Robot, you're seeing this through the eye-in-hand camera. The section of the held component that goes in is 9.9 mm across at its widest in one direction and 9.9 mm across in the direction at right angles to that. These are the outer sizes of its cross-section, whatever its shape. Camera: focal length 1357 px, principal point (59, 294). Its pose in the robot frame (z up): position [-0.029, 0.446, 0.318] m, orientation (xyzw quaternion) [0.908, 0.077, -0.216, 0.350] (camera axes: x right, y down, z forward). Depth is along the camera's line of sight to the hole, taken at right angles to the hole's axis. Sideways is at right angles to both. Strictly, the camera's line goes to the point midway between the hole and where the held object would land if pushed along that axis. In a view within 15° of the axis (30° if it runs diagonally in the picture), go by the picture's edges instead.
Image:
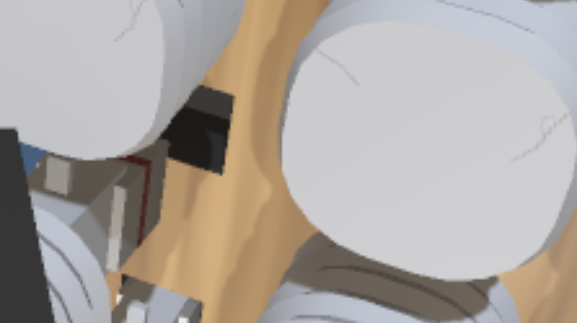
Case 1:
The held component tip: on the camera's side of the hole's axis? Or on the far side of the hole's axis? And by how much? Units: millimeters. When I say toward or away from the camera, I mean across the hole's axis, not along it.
Camera's side, 0.4 mm
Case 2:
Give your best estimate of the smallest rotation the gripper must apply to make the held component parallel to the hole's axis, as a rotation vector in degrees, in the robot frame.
[9, -1, 0]
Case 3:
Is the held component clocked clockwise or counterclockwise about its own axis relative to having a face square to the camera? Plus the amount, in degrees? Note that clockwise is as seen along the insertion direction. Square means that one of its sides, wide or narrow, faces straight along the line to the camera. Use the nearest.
Counterclockwise, 32°
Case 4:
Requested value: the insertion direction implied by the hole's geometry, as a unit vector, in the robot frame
[0.00, 0.00, -1.00]
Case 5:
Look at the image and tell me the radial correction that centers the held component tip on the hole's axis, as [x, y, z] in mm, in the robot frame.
[1.6, -1.3, 0.0]
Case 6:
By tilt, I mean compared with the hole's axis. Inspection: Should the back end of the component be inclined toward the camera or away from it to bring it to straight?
The back end should be inclined 8° away from the camera.
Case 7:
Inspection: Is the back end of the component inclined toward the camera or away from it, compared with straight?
The back end is inclined 8° toward the camera.
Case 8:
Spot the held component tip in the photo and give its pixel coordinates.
(129, 163)
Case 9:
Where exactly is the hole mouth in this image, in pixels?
(182, 122)
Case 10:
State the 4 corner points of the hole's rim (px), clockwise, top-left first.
(142, 68), (233, 96), (221, 174), (135, 146)
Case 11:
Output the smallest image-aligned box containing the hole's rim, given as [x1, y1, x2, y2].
[135, 68, 233, 174]
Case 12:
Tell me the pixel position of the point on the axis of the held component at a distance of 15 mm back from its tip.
(71, 224)
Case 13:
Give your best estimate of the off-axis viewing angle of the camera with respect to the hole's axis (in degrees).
40°
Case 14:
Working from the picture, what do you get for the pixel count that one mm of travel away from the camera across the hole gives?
6.7
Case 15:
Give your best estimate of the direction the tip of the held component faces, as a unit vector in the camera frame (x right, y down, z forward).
[0.43, -0.49, 0.76]
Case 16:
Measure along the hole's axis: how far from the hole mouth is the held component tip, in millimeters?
11.4 mm
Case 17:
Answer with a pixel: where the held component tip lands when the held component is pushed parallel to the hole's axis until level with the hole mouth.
(170, 109)
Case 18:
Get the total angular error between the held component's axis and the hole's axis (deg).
9°
